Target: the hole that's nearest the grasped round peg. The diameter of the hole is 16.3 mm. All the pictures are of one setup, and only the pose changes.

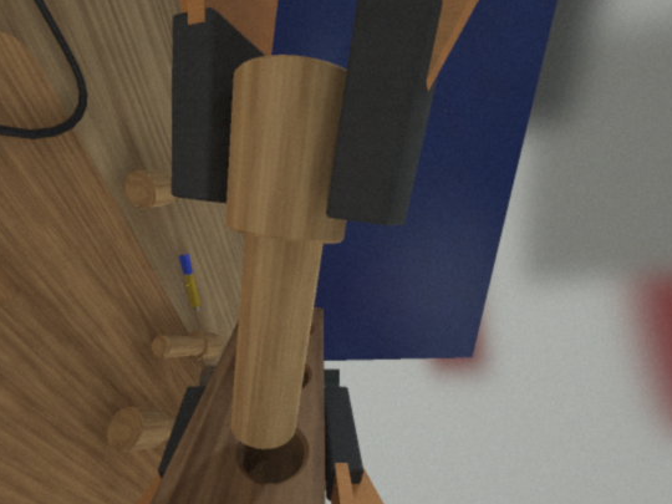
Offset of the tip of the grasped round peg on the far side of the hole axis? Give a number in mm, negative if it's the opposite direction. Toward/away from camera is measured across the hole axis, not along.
1.5
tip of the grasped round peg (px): [263, 429]
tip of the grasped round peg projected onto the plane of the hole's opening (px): [263, 444]

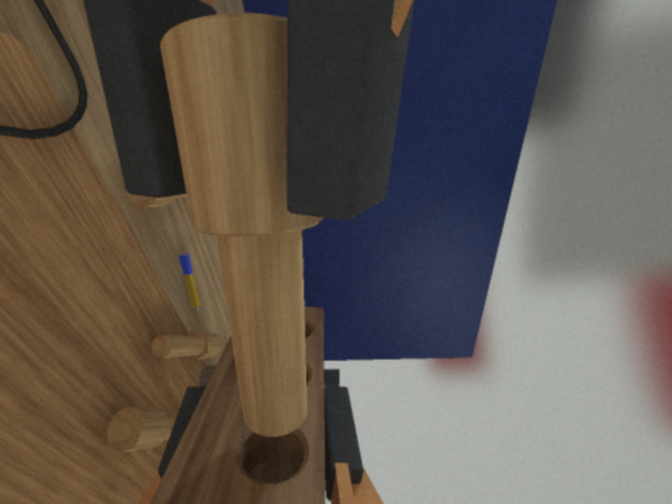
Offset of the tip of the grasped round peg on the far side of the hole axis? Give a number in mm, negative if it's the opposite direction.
3.6
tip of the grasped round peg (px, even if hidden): [275, 415]
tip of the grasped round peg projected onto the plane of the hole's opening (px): [276, 436]

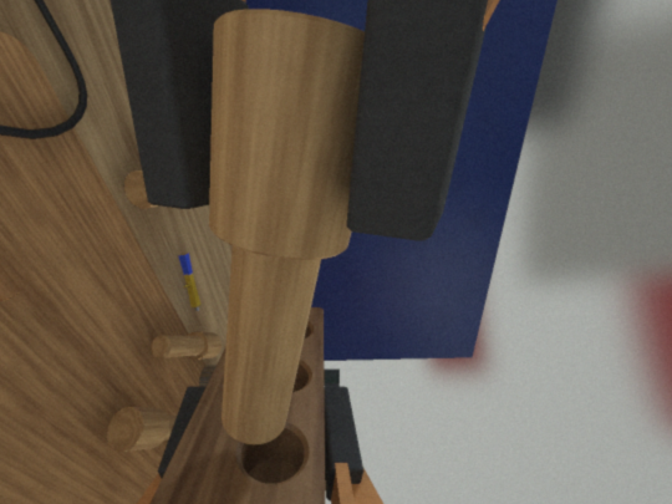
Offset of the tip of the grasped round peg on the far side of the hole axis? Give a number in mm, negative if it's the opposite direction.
3.2
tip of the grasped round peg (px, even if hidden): [253, 419]
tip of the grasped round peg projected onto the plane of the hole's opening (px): [255, 439]

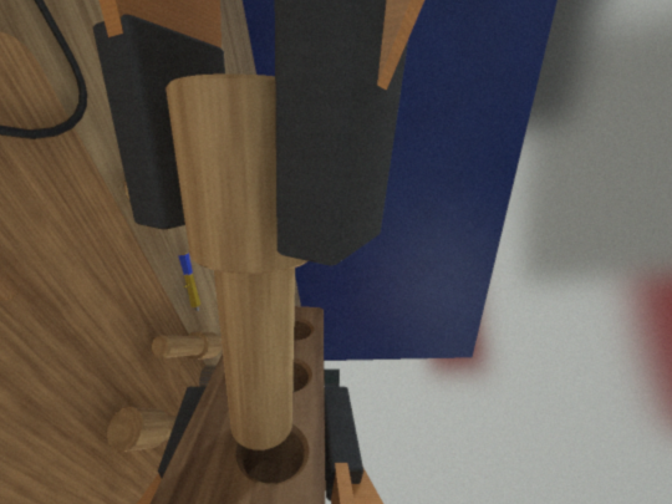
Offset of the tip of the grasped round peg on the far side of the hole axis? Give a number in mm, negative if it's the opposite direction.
5.2
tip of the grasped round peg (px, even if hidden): [261, 427]
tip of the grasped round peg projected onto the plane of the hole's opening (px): [262, 432]

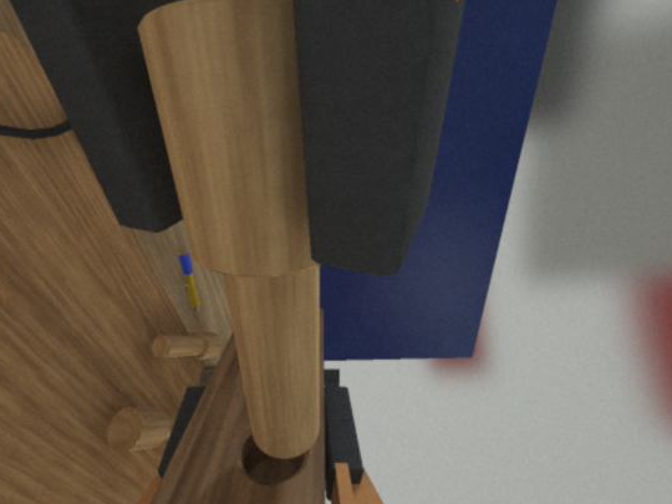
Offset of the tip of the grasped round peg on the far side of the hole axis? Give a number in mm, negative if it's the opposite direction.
-0.2
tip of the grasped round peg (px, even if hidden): [286, 430]
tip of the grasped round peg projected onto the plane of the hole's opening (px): [285, 449]

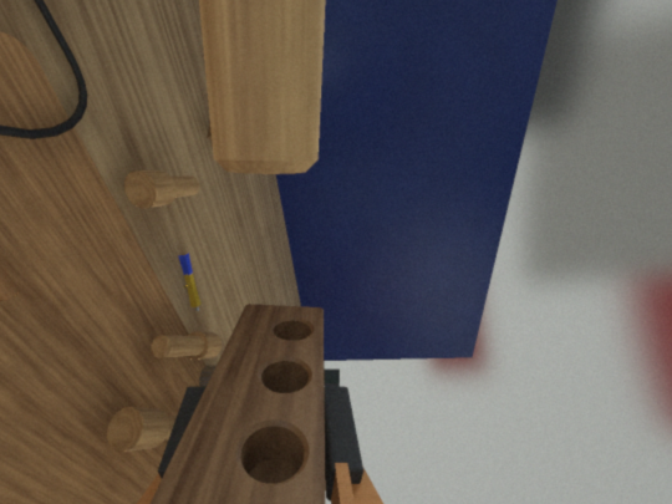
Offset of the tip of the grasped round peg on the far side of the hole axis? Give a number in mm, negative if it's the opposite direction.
0.0
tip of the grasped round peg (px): [266, 170]
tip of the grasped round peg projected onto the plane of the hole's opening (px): [272, 449]

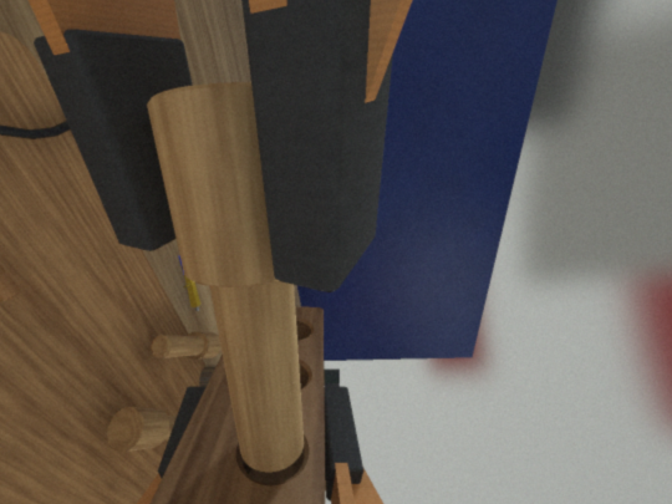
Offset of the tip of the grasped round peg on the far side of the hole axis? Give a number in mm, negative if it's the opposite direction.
0.0
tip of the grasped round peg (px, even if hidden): [272, 447]
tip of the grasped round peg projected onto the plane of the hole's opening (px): [272, 449]

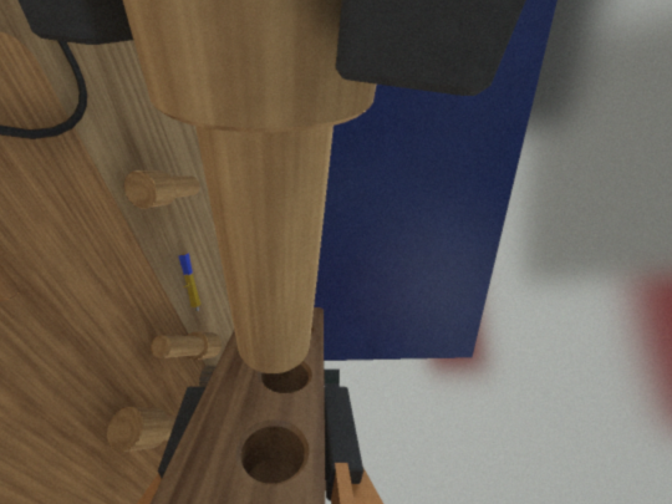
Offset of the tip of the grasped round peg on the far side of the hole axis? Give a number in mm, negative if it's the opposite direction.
5.0
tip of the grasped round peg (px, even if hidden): [274, 345]
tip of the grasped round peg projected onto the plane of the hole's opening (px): [275, 432]
